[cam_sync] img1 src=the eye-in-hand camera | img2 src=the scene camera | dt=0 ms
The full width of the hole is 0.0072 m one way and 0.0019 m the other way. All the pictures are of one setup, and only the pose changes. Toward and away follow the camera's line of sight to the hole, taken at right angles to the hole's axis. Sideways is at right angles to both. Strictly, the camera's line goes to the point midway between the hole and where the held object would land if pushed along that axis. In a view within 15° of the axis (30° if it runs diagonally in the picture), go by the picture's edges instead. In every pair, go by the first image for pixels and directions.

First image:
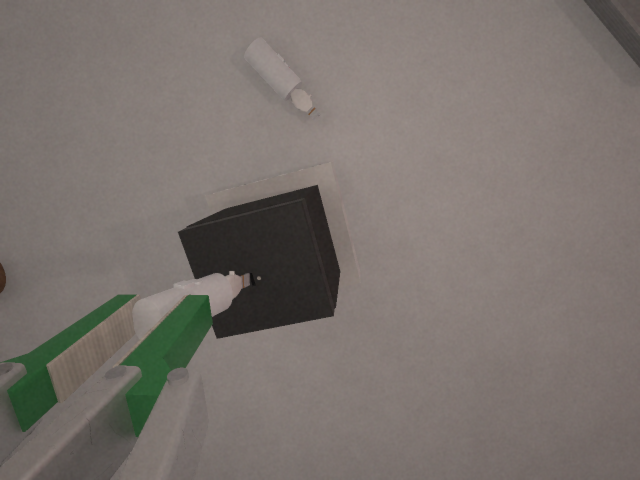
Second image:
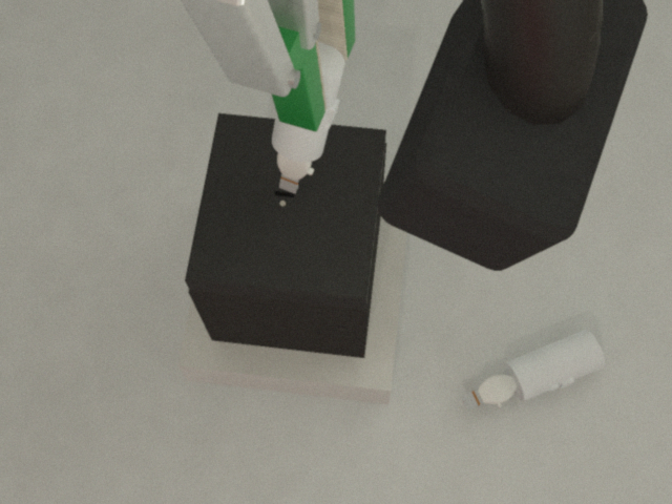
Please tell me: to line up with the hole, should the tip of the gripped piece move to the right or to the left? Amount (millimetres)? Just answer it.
1 mm right
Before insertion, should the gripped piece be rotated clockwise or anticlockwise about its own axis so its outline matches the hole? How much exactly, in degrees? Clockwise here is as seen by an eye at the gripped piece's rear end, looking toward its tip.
13° anticlockwise
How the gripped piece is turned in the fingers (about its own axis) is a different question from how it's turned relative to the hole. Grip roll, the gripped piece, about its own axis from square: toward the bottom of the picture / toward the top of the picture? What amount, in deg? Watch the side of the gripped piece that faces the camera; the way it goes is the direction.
1° down

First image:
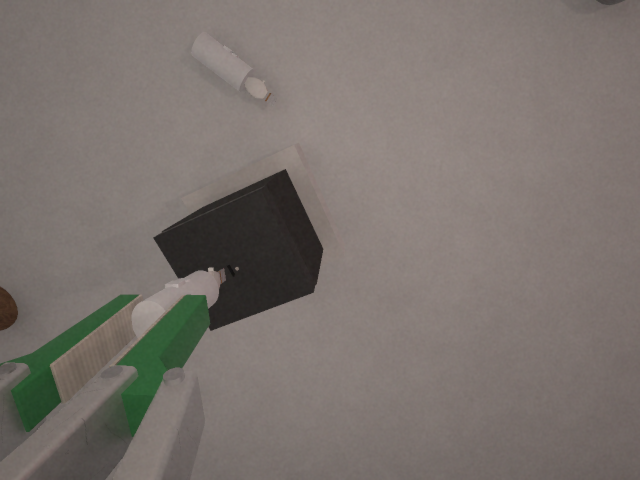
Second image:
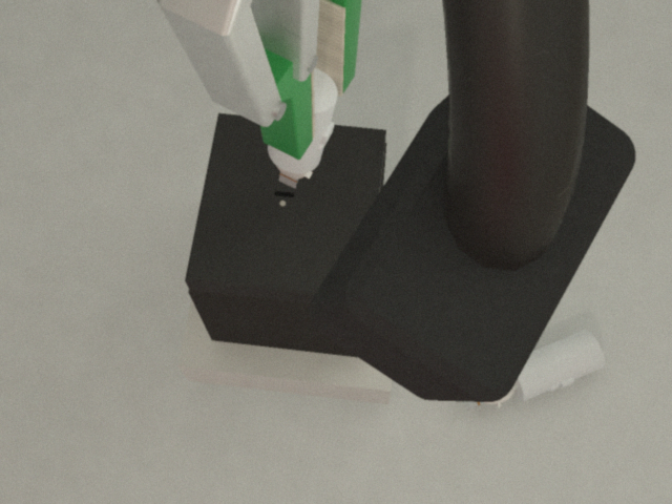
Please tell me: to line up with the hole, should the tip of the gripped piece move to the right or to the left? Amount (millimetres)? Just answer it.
2 mm right
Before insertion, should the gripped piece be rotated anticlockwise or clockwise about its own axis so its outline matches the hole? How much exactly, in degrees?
18° anticlockwise
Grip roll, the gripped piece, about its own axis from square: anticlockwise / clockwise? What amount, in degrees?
4° anticlockwise

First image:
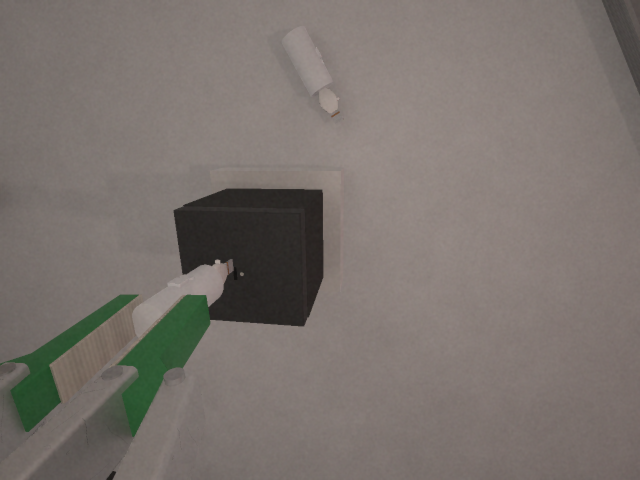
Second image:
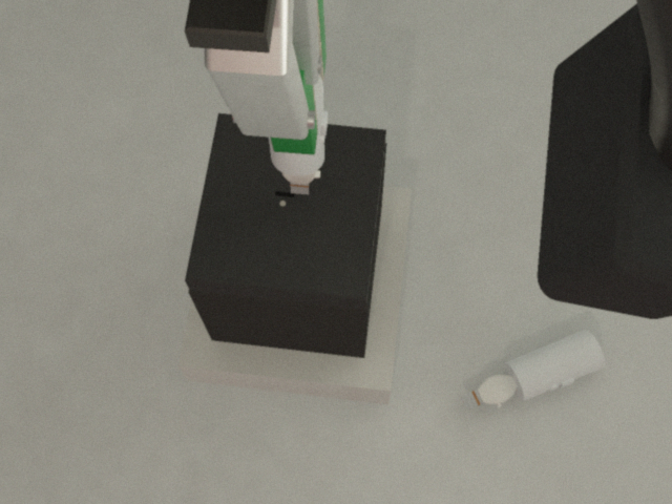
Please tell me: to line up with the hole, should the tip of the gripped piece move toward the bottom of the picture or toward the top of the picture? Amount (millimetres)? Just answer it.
4 mm down
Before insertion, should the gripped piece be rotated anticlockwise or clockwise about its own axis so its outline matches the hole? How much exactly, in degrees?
1° clockwise
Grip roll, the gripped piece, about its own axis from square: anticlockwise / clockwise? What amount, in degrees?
0°

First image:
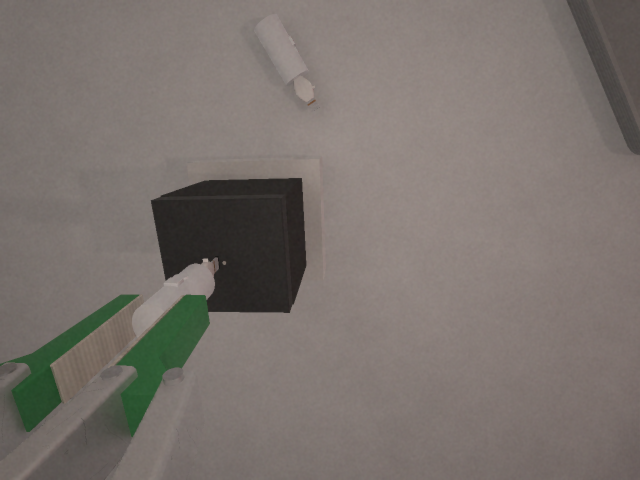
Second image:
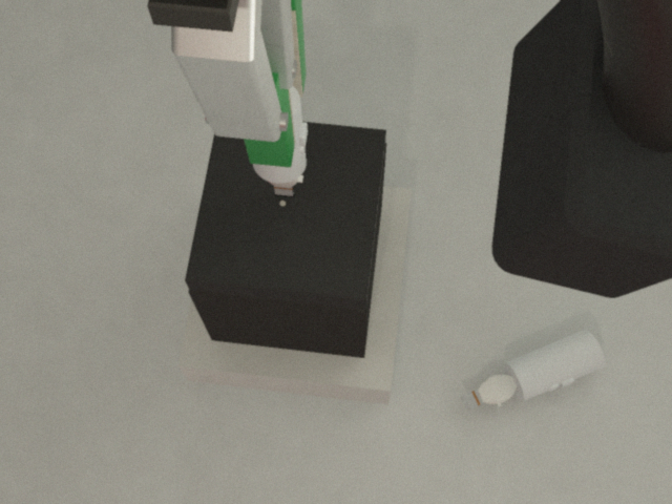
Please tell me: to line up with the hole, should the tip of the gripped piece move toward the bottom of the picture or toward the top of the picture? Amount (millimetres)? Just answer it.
0 mm
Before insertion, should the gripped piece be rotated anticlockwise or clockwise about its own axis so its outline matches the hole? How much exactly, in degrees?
0°
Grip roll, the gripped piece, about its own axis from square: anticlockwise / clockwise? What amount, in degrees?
0°

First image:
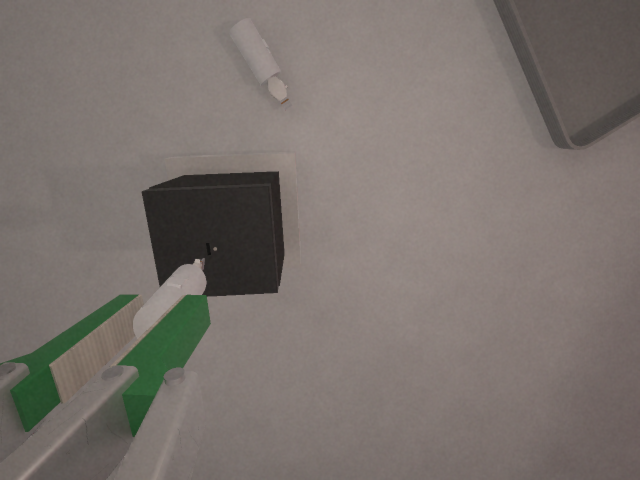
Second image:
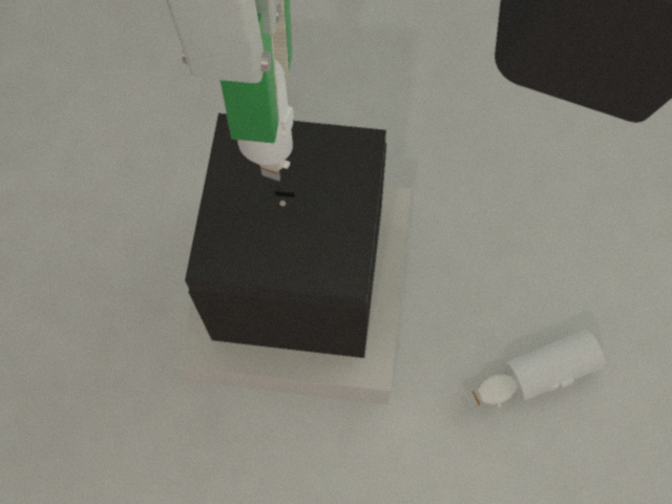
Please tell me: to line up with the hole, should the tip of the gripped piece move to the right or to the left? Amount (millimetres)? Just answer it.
0 mm
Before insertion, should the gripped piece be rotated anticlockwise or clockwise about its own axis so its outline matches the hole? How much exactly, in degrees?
15° anticlockwise
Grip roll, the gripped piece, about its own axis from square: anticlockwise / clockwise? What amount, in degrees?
15° clockwise
